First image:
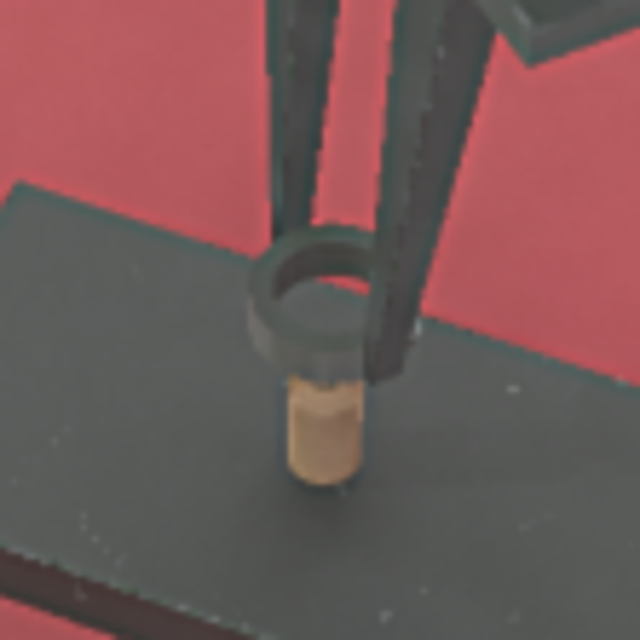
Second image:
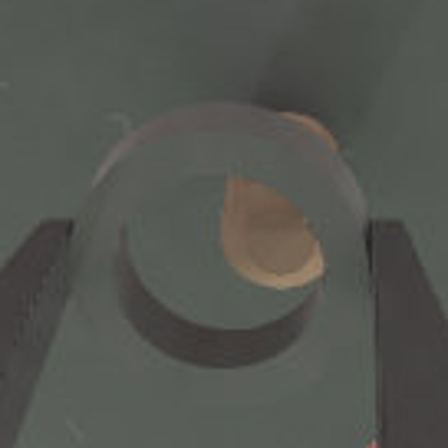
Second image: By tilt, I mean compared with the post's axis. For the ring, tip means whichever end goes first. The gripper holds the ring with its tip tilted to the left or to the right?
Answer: The tip is tilted to the right.
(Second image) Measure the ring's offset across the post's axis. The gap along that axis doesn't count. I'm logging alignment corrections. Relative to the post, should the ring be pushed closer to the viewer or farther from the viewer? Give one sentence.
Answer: It should be pushed farther from the viewer.
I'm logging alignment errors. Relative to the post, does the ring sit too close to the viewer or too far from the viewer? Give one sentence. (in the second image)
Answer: It sits too close to the viewer.
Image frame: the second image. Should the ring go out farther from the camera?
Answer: Yes
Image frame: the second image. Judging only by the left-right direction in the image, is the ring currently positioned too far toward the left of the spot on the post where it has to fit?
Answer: Yes
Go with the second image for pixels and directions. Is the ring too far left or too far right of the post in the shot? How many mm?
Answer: Left, 4 mm
